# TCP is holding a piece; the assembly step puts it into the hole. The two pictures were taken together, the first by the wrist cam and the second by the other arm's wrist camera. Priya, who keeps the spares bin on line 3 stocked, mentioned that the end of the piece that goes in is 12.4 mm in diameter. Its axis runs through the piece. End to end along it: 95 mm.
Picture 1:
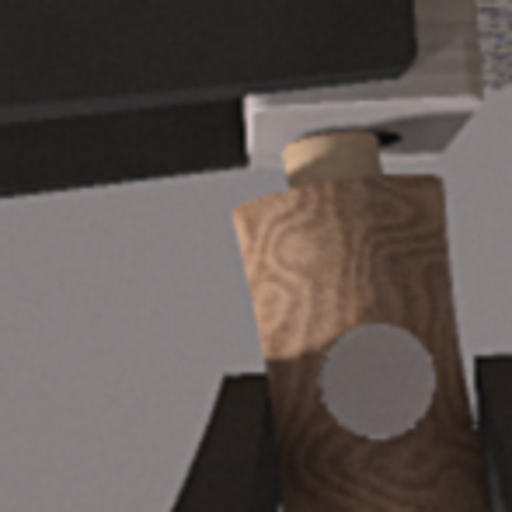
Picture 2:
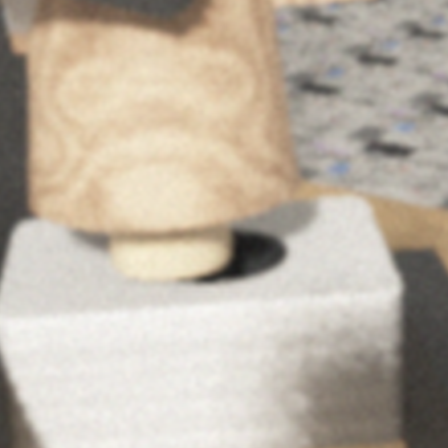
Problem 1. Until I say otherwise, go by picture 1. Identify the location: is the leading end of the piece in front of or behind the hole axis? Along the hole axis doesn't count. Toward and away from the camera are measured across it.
in front
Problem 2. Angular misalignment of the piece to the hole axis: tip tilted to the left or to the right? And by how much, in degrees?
left, 5 deg
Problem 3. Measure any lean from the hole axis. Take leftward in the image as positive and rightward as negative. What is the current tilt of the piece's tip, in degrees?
5°
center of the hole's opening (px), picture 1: (346, 142)
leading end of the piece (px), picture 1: (329, 142)
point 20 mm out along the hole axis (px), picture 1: (357, 291)
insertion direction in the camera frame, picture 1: [-0.07, -0.99, 0.15]
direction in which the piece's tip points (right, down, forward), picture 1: [-0.16, -0.98, 0.15]
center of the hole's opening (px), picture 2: (216, 255)
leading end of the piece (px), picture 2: (171, 260)
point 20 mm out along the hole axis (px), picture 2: (203, 71)
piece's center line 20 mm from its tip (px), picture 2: (155, 70)
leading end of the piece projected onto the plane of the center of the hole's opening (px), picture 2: (172, 268)
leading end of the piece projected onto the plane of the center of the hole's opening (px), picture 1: (329, 136)
